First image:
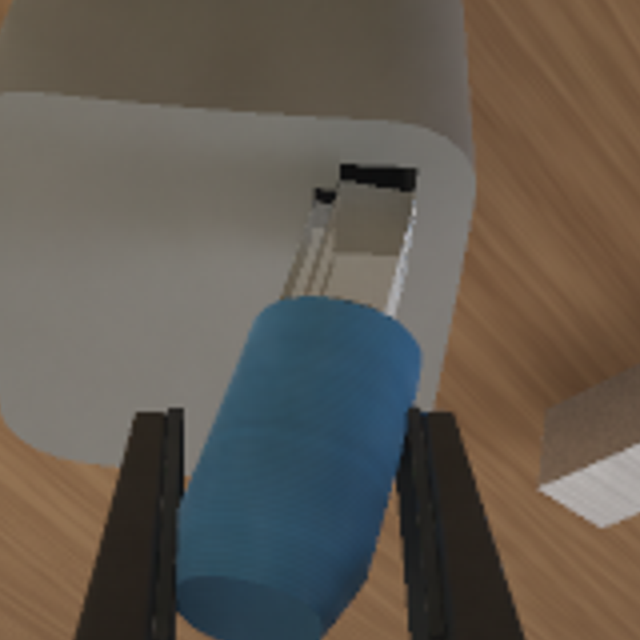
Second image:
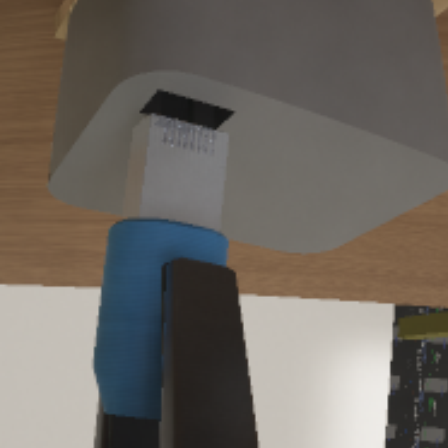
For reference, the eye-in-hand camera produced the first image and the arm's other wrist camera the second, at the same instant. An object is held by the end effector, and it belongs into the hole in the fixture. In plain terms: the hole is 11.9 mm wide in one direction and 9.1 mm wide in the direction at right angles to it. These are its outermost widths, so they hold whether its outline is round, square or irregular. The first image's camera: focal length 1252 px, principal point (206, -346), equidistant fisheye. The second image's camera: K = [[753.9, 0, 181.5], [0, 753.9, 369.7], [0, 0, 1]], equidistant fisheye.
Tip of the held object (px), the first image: (374, 230)
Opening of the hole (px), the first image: (374, 212)
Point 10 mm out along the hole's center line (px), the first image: (371, 292)
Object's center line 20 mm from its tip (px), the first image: (321, 403)
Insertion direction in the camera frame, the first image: [0.13, -0.34, 0.93]
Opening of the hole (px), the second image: (187, 111)
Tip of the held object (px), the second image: (181, 129)
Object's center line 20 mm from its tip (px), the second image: (165, 268)
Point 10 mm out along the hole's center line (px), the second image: (184, 173)
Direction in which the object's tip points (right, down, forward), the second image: [0.11, -0.99, 0.05]
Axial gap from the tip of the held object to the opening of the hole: 3.1 mm
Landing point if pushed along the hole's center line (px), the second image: (182, 110)
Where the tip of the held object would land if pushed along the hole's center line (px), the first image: (375, 206)
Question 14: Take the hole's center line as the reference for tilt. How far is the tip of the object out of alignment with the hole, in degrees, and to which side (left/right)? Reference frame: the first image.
10 degrees, right
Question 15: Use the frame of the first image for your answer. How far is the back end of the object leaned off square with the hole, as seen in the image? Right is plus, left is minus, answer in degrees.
-10°
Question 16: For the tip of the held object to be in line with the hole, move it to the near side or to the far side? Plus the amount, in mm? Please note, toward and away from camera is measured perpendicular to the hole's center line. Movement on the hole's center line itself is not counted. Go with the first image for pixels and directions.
0.8 mm to the far side
